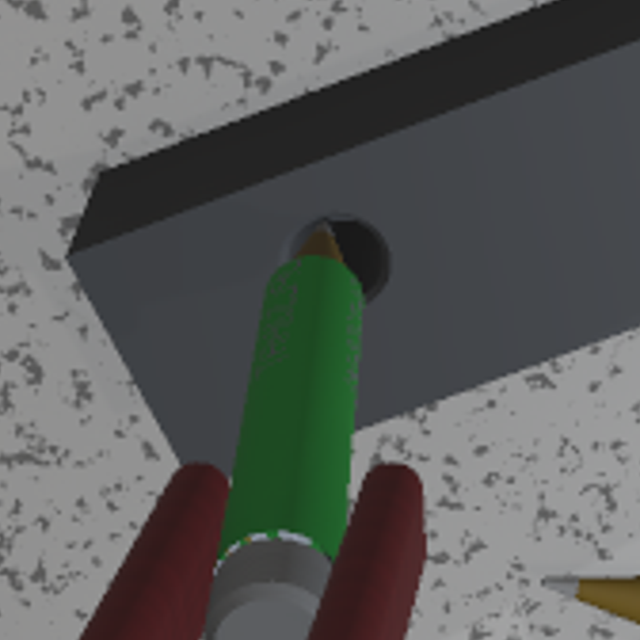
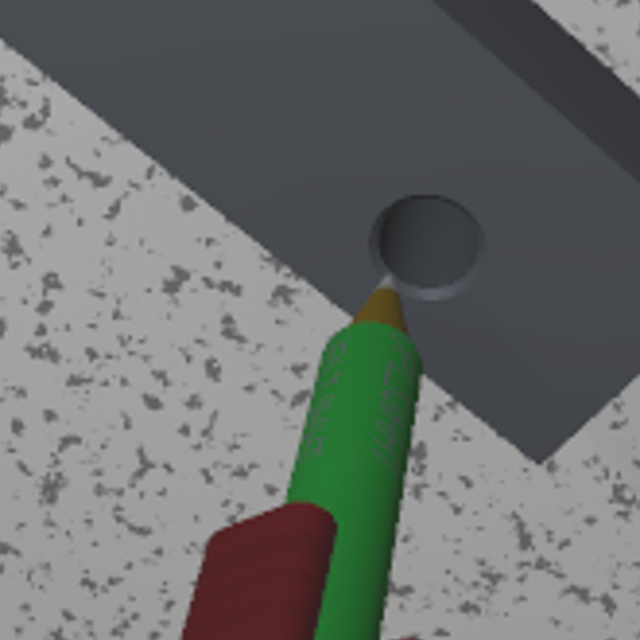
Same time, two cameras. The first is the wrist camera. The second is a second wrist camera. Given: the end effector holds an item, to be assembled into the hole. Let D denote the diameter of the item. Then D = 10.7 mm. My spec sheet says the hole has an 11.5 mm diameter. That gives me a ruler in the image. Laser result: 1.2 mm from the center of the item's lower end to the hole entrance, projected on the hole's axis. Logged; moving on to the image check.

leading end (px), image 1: [323, 226]
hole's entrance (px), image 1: [335, 262]
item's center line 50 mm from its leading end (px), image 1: [297, 430]
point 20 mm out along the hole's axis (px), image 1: [327, 336]
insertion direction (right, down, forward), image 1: [-0.11, -0.43, 0.90]
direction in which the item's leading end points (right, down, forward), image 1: [-0.11, -0.43, 0.90]
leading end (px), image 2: [389, 278]
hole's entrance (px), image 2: [427, 247]
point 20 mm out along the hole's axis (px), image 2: [413, 331]
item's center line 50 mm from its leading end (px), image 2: [339, 523]
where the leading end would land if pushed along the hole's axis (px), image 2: [390, 274]
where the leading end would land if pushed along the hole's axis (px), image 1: [324, 222]
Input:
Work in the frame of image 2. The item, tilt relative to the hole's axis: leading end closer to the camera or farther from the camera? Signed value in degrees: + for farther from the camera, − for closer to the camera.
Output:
0.0
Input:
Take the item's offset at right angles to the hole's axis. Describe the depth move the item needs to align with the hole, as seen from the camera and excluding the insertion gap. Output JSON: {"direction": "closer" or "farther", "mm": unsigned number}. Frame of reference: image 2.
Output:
{"direction": "closer", "mm": 4}
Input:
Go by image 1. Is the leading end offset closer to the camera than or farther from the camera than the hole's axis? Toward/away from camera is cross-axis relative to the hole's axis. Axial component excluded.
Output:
closer
